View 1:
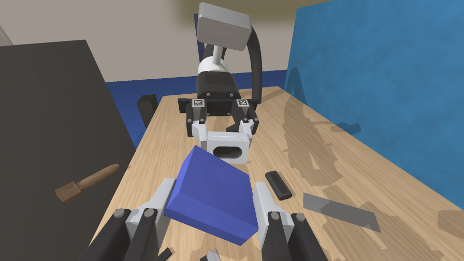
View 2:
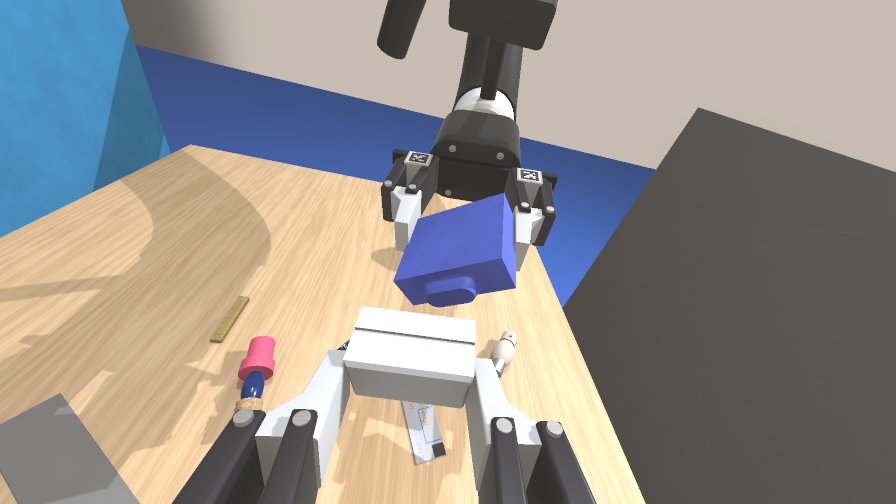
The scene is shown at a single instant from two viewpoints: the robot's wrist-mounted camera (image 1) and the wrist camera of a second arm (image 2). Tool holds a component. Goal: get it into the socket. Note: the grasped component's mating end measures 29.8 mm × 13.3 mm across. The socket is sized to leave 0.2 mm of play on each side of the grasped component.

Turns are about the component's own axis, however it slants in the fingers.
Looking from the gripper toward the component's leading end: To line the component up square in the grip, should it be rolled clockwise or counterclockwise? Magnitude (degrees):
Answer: 30 degrees counterclockwise
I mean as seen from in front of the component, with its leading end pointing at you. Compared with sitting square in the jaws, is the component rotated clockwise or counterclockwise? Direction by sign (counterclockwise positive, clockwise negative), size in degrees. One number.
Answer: 30
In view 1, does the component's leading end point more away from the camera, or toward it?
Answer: away
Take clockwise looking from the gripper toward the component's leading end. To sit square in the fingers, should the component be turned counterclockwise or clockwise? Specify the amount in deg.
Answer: 30 degrees counterclockwise
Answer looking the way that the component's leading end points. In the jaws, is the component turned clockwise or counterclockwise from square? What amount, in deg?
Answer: 30 degrees clockwise
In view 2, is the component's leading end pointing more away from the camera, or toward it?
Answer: toward
